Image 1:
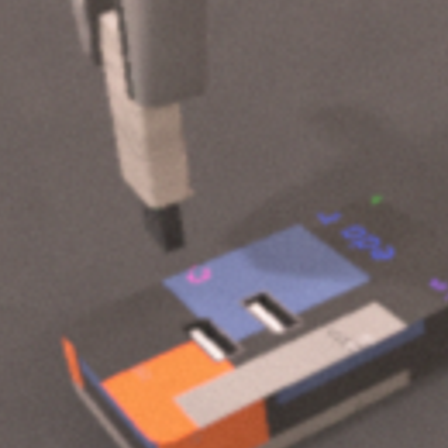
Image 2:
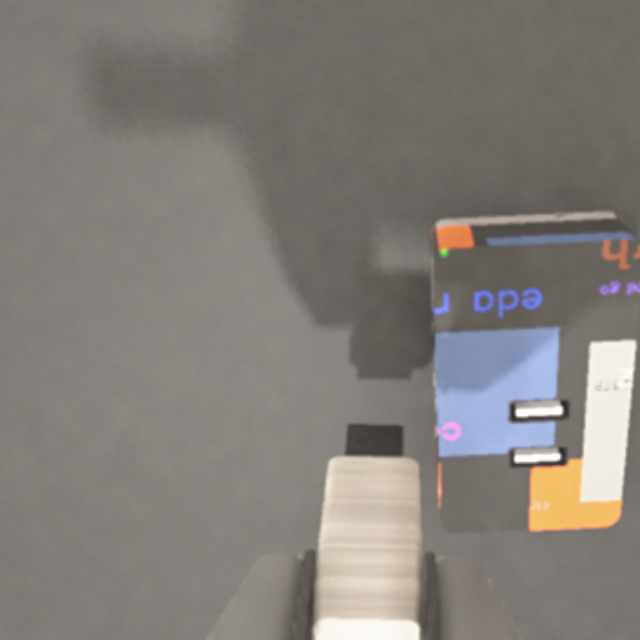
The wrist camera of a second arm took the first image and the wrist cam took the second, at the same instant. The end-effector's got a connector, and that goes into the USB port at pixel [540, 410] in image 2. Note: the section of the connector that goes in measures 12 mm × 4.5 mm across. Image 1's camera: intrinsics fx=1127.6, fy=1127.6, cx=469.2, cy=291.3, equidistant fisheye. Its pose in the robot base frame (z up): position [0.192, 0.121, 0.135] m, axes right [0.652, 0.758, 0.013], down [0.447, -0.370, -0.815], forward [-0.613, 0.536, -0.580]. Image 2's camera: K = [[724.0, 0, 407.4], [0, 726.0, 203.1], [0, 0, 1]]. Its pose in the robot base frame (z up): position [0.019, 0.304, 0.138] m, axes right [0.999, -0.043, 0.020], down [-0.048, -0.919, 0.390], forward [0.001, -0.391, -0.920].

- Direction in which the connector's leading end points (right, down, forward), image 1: [0.00, 0.82, 0.58]
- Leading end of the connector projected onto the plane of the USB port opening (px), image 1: x=165, y=238
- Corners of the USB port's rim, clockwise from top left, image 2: x=510, y=402, x=569, y=399, x=568, y=419, x=510, y=421
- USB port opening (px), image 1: x=270, y=312
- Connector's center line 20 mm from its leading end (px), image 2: x=372, y=504
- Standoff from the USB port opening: 0.2 mm
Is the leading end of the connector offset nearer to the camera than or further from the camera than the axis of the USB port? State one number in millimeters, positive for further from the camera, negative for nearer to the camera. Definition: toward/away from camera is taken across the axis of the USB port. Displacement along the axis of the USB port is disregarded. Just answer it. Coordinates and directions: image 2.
0.4
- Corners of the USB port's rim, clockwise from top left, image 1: x=241, y=301, x=263, y=291, x=300, y=323, x=277, y=333
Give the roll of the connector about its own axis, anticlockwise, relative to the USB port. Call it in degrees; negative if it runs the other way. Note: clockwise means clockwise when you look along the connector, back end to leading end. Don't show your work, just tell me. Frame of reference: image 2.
-5
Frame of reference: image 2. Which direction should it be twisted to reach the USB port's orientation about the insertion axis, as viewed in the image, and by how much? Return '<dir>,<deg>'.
counterclockwise,5
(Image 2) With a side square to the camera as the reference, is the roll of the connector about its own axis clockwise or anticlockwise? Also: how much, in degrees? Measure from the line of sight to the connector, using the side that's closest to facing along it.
0°
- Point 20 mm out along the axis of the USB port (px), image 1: x=260, y=218
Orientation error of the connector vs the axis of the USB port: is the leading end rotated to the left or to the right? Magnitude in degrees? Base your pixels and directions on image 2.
0°
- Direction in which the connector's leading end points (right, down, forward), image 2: [-0.01, -0.39, 0.92]
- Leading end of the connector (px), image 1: x=164, y=237
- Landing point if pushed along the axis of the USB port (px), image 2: x=375, y=431
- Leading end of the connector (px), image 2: x=375, y=431
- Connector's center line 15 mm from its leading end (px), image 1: x=154, y=173
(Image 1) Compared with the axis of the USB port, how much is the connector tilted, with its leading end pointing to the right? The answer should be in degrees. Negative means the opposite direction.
0
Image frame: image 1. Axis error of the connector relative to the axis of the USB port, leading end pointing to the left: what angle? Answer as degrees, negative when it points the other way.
0
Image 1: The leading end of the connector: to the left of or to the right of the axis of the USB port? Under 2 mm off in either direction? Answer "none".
Left
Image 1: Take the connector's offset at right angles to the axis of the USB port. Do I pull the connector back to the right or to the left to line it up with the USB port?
right
